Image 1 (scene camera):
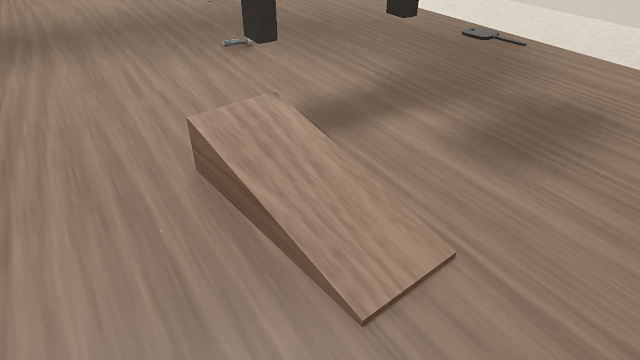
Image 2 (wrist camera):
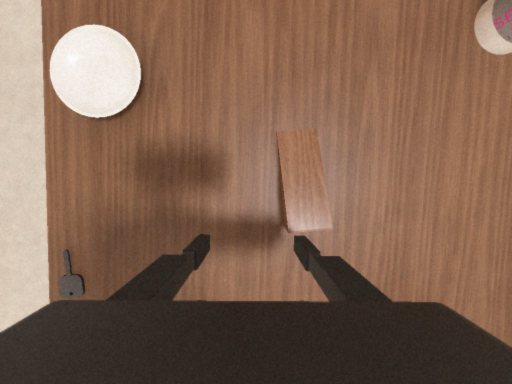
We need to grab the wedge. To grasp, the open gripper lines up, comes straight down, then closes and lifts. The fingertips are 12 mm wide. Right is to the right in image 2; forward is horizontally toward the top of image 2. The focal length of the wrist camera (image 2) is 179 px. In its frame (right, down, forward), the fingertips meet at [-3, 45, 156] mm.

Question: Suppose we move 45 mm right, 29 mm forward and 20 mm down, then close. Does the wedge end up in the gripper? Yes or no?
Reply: No

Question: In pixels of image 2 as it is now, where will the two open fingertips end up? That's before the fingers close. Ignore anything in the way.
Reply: [260, 206] and [334, 207]

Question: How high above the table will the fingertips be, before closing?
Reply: 32 mm

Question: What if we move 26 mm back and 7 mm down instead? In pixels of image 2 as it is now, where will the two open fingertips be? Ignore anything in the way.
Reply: [212, 267] and [291, 268]

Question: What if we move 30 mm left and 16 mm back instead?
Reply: [176, 260] and [259, 261]

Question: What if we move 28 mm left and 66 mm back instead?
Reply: [179, 315] and [261, 315]

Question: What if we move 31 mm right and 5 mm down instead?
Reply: [245, 240] and [325, 241]

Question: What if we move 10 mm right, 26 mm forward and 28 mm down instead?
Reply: [226, 208] and [298, 209]

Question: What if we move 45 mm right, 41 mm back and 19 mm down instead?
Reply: [260, 276] and [333, 276]

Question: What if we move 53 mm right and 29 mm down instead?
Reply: [267, 233] and [337, 233]
